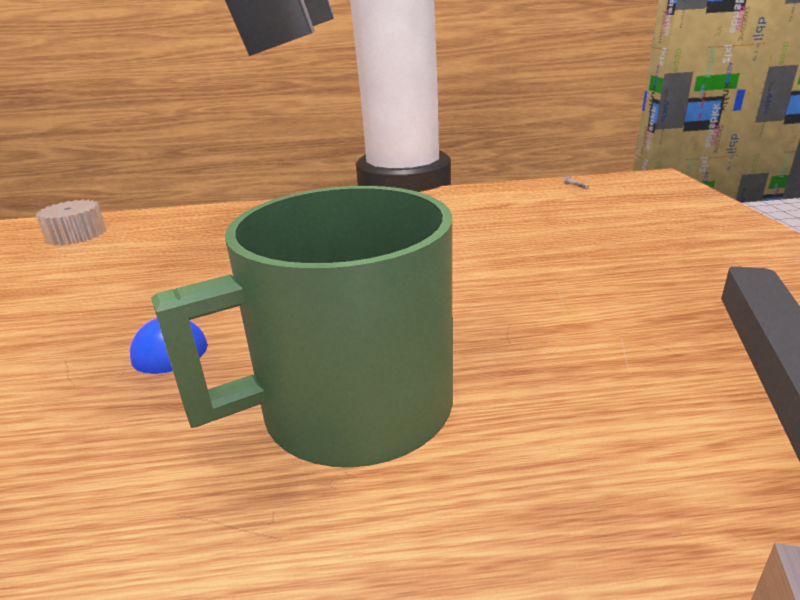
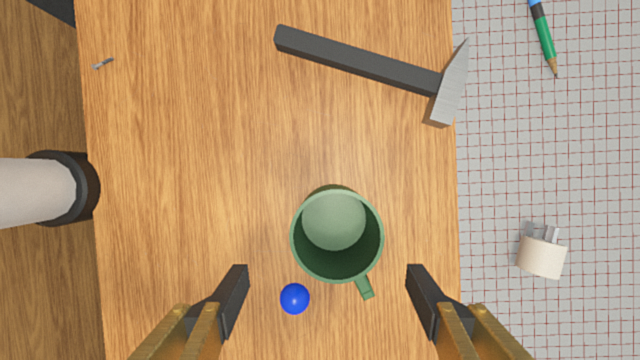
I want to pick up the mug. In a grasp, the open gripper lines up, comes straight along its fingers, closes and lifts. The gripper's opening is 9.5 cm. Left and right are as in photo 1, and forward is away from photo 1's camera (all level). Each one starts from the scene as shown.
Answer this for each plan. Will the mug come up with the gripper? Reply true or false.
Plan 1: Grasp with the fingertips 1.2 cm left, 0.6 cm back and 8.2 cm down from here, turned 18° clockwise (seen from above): true
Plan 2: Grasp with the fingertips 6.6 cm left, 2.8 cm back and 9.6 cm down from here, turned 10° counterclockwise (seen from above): false
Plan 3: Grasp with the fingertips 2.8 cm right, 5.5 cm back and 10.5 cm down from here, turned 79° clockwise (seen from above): false
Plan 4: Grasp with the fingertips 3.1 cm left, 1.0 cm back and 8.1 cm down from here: true
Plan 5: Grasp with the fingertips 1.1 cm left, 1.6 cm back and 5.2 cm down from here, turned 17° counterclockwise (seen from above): false
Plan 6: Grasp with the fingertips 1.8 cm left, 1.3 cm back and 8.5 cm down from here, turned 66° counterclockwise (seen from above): false
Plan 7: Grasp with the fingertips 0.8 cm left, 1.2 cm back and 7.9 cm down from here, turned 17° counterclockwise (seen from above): true
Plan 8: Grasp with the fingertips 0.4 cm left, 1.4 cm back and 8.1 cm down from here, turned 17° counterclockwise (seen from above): true
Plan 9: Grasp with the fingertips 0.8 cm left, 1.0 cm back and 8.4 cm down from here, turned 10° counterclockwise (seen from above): true
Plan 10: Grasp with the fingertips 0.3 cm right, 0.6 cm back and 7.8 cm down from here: true
